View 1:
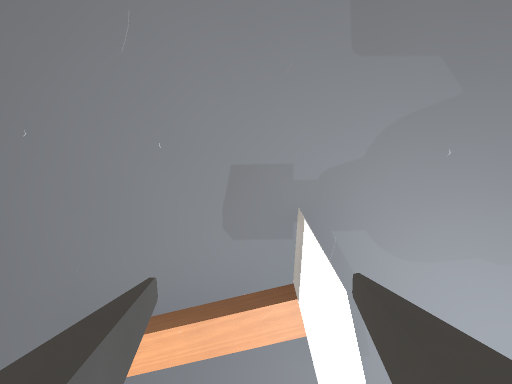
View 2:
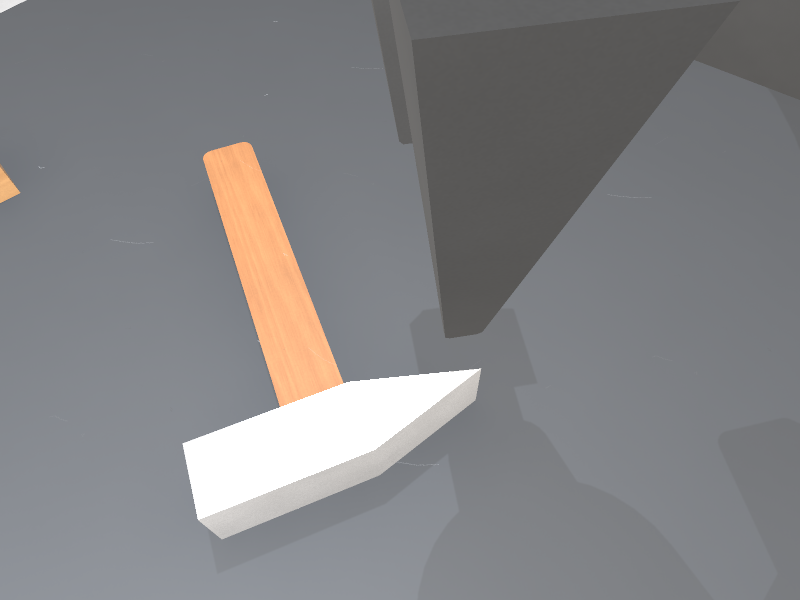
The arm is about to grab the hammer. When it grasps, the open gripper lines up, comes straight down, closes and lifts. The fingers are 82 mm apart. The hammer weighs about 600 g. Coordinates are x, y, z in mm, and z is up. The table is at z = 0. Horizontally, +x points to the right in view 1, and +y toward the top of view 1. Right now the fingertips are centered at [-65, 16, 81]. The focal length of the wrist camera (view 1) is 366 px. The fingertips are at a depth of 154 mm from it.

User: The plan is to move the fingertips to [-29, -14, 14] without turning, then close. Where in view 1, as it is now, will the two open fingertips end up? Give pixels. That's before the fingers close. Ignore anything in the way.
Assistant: [246, 283] and [378, 280]

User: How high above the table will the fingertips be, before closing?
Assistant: 14 mm

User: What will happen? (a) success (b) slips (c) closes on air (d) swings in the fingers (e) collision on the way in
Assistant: a
